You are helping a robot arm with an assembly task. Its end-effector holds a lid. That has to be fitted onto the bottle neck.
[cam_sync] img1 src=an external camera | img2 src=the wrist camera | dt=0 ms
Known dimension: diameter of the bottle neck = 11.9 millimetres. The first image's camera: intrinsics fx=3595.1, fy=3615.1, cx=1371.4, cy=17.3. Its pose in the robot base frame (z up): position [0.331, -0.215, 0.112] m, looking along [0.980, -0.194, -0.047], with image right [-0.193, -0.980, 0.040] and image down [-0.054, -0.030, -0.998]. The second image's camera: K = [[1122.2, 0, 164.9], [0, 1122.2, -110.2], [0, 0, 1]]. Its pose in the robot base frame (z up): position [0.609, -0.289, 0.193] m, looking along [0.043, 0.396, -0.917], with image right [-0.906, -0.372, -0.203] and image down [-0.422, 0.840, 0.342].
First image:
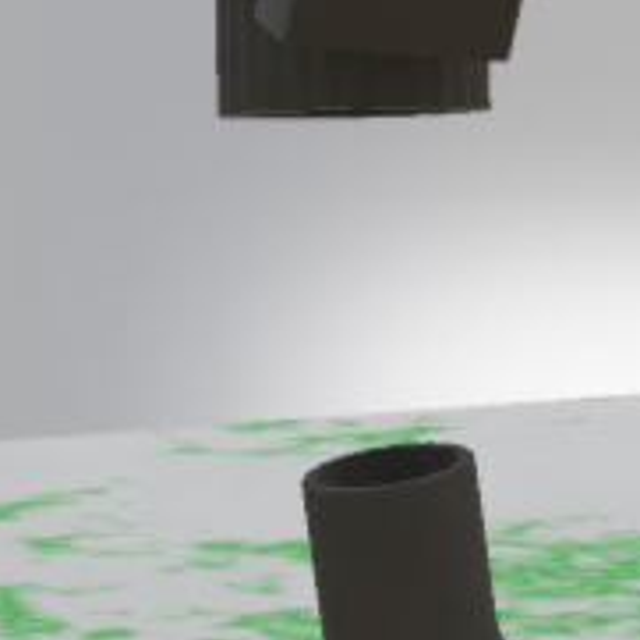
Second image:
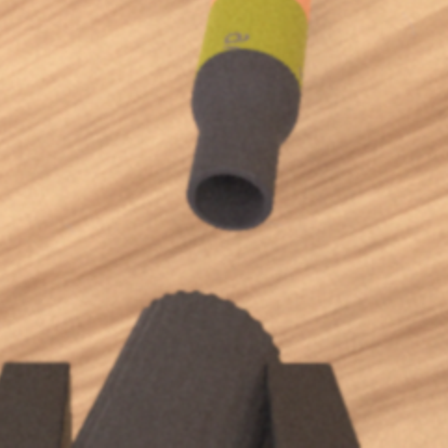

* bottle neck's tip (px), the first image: [388, 466]
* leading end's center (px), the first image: [355, 113]
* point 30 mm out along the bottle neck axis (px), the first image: [331, 45]
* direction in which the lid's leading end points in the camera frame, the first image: [0.04, 1.00, -0.06]
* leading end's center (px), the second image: [207, 355]
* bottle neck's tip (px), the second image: [229, 200]
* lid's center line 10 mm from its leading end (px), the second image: [180, 421]
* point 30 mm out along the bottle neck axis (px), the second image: [197, 397]
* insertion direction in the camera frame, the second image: [0.17, -0.50, 0.85]
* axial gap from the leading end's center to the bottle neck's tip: 25.1 mm
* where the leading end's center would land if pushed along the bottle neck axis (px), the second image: [232, 196]
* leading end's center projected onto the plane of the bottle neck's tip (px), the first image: [402, 464]
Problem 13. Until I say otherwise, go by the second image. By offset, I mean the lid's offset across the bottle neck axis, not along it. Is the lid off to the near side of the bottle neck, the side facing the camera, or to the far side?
near
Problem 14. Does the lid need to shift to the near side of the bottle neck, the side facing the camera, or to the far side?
far
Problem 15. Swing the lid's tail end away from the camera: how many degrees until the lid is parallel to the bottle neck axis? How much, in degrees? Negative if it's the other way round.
8.3
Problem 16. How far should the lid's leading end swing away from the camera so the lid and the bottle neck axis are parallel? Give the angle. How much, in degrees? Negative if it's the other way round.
-8.3
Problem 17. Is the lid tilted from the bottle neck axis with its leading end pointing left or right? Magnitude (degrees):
right, 10.5°
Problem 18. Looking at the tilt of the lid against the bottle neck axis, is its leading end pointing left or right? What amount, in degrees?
right, 10.5°
